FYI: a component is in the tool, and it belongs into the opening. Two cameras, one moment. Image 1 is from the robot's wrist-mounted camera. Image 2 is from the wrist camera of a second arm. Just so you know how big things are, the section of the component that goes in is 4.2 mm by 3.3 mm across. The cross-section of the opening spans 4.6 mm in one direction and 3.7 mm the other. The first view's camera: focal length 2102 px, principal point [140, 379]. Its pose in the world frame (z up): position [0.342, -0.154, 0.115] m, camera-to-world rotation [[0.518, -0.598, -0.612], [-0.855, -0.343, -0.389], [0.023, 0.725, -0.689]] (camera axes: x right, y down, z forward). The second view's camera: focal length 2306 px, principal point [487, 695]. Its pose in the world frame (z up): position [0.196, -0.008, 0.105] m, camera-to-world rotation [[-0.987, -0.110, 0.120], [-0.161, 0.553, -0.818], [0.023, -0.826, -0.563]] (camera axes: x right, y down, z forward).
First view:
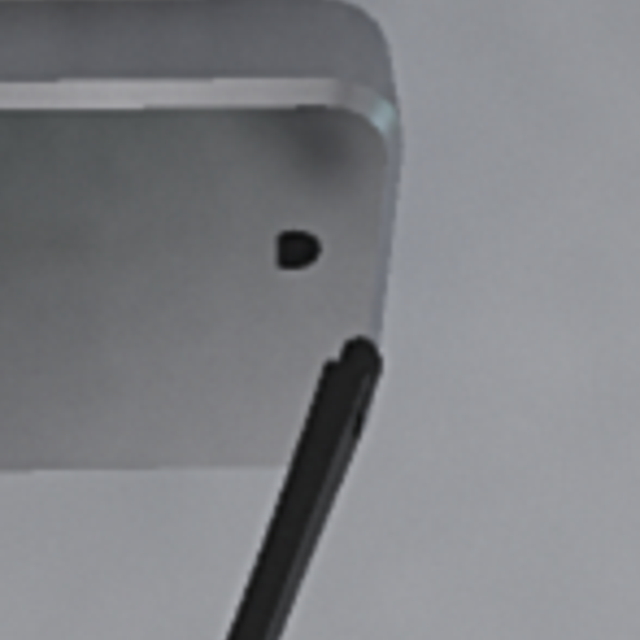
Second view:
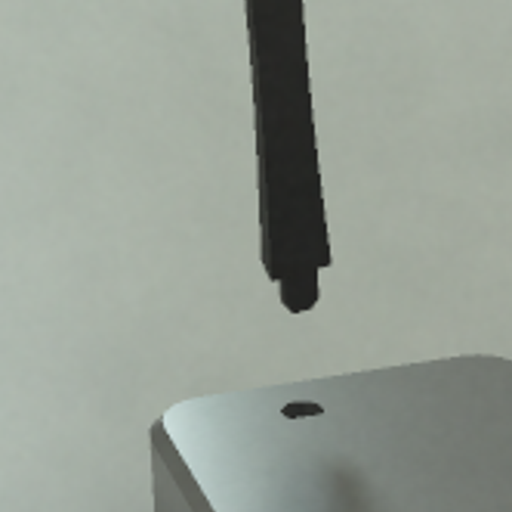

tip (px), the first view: [362, 349]
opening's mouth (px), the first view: [293, 250]
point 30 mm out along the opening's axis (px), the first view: [323, 535]
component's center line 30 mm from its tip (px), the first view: [267, 601]
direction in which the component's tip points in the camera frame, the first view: [0.29, -0.58, 0.76]
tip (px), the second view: [300, 307]
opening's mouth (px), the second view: [302, 410]
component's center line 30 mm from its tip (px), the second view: [281, 86]
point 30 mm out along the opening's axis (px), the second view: [295, 144]
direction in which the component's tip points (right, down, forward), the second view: [0.00, 0.58, 0.82]
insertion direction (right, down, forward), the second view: [-0.02, 0.83, 0.56]
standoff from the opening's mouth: 9.9 mm
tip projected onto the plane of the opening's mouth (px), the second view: [302, 389]
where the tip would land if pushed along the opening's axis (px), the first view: [350, 263]

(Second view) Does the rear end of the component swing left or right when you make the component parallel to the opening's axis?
right

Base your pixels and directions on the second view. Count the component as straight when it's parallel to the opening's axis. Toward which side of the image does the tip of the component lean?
Right

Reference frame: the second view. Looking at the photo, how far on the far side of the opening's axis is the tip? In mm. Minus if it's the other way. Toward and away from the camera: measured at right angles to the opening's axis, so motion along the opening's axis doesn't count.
5.1

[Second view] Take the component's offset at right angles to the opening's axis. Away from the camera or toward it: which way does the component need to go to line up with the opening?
toward

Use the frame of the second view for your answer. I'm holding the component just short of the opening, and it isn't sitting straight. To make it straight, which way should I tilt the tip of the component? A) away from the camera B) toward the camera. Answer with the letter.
B

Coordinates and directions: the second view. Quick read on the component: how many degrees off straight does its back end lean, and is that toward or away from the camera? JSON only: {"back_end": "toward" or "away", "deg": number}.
{"back_end": "toward", "deg": 20.2}

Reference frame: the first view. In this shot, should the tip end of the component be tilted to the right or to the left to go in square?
It should be tilted to the left.

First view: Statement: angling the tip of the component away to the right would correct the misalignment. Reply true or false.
false
